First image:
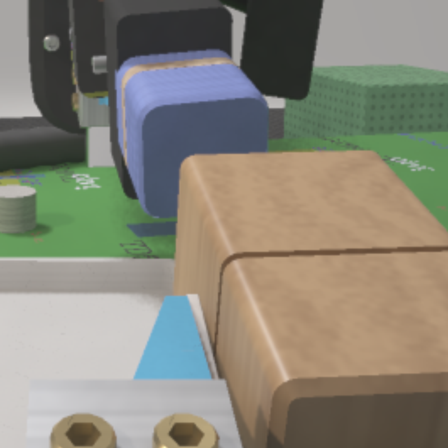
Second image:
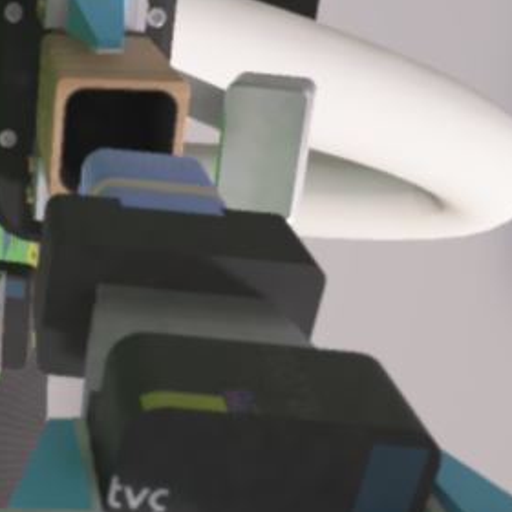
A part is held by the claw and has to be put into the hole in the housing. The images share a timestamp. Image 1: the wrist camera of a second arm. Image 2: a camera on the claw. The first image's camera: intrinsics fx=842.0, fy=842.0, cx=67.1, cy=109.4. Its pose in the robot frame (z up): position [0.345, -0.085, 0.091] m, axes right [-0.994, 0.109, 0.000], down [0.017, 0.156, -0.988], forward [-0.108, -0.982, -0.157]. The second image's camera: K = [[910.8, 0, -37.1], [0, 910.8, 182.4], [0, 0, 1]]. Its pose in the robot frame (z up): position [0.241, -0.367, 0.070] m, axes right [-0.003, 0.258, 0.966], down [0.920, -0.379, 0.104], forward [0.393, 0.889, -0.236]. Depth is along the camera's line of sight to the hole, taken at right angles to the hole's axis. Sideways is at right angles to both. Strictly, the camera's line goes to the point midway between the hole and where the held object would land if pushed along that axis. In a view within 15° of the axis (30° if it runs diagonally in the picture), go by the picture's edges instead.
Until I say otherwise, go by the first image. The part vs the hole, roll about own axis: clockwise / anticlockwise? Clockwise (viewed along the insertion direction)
Clockwise
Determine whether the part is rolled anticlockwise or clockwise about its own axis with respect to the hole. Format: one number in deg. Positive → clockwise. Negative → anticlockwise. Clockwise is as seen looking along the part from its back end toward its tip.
4
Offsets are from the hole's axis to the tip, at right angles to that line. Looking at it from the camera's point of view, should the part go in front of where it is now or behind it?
behind
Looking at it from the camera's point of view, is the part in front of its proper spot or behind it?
front
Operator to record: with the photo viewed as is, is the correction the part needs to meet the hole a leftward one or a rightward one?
Rightward
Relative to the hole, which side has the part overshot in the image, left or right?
Left
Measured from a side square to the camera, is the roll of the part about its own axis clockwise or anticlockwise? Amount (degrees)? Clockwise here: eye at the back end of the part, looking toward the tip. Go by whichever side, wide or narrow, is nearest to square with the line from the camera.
Anticlockwise, 26 degrees
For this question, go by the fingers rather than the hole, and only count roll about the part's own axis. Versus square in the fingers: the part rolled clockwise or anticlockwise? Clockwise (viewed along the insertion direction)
Clockwise
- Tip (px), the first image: (205, 159)
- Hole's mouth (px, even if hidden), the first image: (272, 239)
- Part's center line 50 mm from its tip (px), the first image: (149, 60)
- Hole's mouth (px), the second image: (117, 143)
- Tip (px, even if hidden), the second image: (136, 206)
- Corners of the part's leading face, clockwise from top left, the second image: (87, 148), (204, 159), (182, 262), (71, 252)
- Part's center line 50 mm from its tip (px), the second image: (193, 364)
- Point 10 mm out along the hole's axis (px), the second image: (124, 159)
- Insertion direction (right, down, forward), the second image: [0.02, -0.35, 0.94]
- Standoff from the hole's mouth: 24 mm
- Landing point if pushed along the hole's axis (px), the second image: (117, 162)
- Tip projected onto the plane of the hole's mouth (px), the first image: (242, 237)
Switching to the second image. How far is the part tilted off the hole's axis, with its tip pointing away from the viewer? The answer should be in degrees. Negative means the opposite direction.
-1
